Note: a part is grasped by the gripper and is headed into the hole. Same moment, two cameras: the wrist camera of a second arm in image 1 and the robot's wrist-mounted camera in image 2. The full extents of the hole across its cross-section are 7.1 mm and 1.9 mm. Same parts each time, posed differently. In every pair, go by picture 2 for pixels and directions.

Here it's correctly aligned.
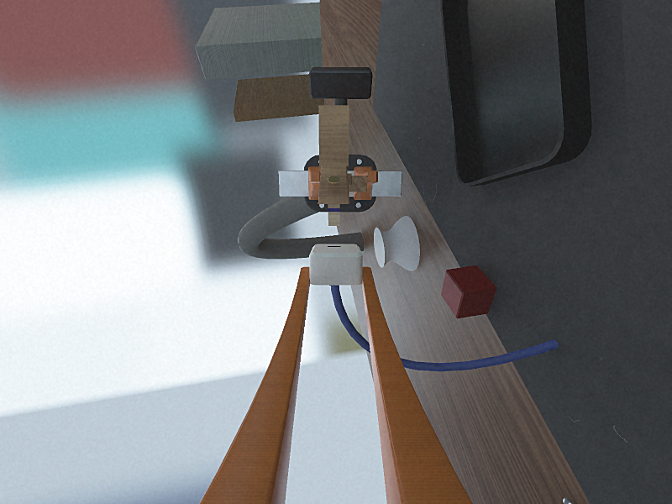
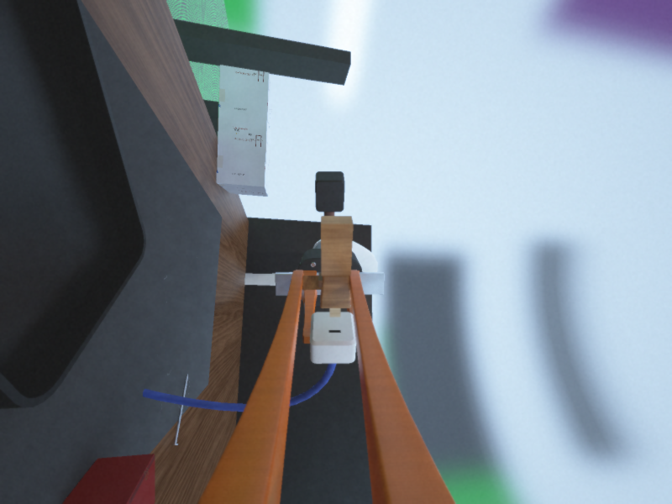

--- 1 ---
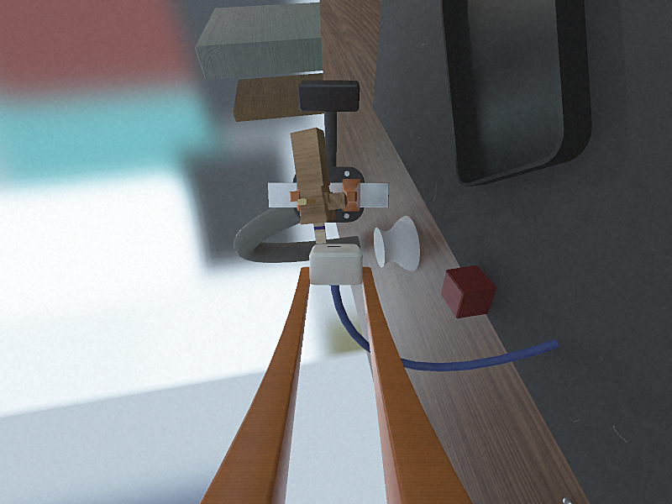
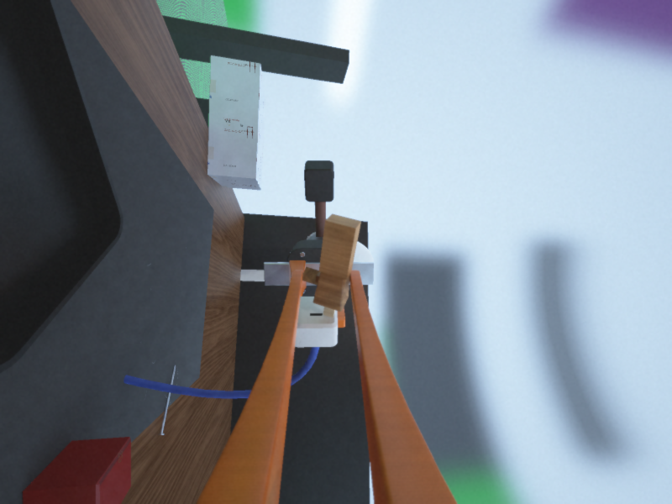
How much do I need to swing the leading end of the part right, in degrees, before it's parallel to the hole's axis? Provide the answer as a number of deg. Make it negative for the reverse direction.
+7

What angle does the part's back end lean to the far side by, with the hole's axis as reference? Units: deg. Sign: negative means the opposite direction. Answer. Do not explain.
-1

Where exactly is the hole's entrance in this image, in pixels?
(316, 314)

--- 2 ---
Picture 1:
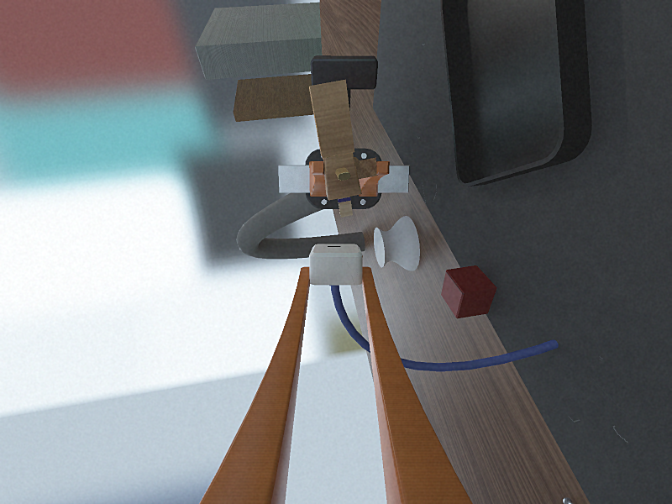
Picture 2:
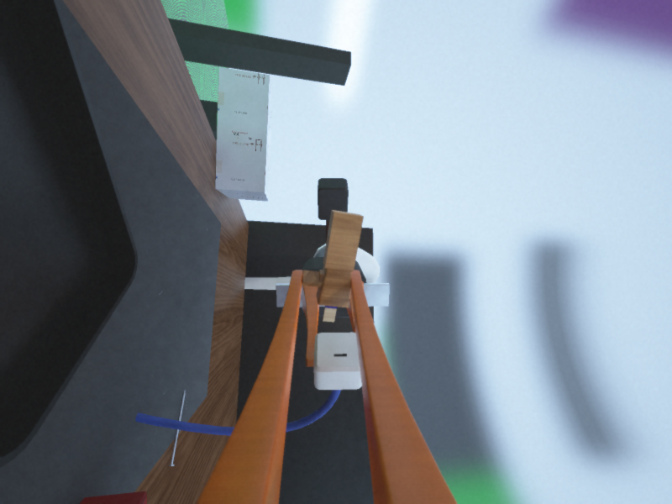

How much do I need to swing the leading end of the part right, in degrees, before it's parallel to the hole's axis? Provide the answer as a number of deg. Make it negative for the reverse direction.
+8

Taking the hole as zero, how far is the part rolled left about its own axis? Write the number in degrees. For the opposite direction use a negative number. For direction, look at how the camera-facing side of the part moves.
-5

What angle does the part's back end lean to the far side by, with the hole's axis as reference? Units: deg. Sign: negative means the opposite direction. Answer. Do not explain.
+16

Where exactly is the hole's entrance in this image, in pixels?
(340, 355)

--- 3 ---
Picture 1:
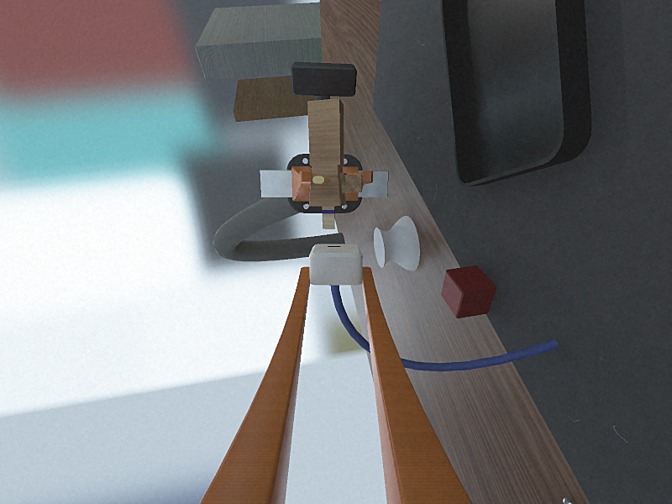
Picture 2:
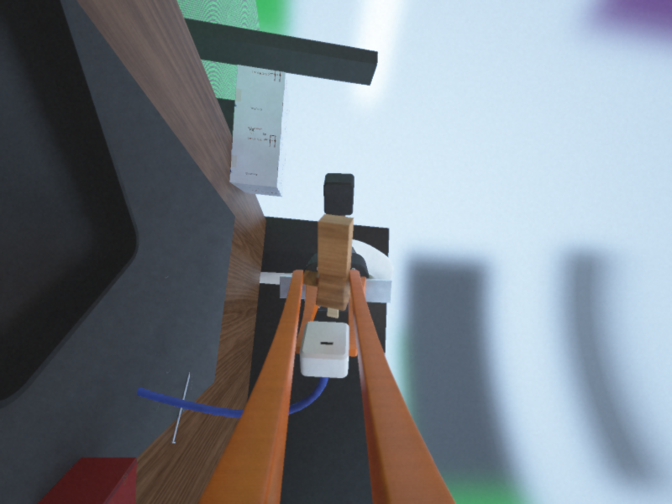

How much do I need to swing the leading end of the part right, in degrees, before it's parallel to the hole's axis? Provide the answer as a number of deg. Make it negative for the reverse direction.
+1

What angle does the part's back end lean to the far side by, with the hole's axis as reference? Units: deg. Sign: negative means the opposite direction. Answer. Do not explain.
0

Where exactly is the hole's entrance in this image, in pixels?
(326, 343)
